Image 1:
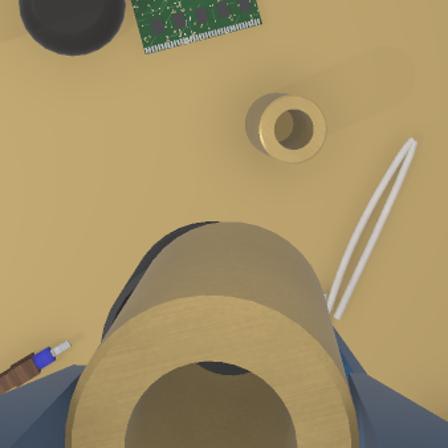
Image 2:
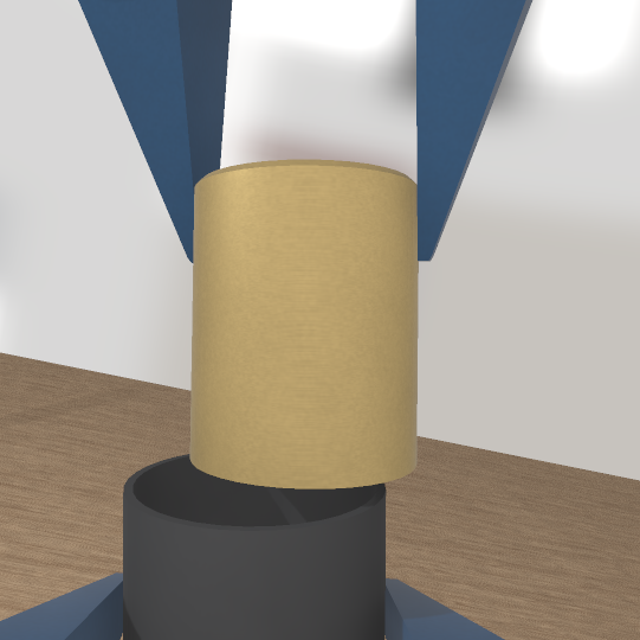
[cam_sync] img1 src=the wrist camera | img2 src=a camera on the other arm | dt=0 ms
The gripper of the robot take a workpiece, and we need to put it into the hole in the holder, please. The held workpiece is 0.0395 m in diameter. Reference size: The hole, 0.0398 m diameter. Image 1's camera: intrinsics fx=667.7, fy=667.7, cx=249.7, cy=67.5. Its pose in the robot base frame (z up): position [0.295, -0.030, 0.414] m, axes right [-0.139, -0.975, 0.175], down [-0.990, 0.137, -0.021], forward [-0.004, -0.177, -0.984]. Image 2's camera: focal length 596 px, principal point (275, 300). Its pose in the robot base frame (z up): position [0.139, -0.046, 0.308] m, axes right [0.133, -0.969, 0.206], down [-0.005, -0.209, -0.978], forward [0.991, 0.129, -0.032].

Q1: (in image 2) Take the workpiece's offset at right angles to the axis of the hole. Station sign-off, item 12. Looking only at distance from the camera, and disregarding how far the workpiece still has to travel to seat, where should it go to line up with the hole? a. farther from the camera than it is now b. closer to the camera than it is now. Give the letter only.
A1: b
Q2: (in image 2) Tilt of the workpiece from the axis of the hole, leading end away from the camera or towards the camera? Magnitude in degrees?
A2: 1 degree towards
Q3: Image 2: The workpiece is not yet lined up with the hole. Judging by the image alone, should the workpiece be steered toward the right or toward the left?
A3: Toward the left
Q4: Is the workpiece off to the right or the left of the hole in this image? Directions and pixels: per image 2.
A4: The right
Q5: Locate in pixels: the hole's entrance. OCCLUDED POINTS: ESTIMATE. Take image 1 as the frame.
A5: (202, 355)
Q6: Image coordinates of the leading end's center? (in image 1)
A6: (230, 318)
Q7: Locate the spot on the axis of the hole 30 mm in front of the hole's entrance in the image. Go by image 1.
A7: (184, 436)
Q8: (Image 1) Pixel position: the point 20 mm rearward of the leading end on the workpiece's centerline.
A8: (224, 359)
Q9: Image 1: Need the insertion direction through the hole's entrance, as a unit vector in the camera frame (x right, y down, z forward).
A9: [0.03, -0.01, 1.00]
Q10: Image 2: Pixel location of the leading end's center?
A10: (302, 456)
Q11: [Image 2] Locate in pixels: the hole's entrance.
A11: (255, 480)
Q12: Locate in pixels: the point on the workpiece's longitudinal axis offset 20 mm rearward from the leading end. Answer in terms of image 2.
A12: (303, 343)
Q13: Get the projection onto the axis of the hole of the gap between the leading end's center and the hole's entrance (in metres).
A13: 0.002
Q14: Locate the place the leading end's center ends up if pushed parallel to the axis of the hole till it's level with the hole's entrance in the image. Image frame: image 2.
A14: (302, 469)
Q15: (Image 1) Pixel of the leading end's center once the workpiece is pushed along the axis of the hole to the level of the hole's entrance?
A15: (231, 314)
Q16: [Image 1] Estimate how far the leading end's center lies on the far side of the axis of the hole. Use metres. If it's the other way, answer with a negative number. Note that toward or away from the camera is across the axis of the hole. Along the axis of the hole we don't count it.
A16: -0.010
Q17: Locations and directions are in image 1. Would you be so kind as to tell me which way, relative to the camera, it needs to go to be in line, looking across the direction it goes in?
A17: Away from the camera
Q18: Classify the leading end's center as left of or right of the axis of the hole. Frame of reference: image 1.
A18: Right
